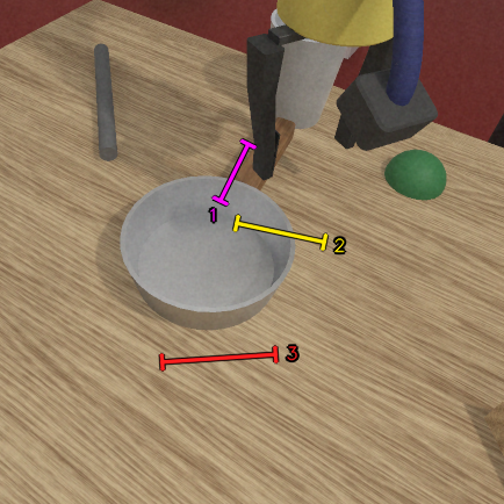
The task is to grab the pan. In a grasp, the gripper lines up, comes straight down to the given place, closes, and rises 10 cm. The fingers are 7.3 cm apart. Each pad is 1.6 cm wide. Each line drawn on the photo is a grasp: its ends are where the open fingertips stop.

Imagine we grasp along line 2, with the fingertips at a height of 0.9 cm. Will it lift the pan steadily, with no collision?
No.
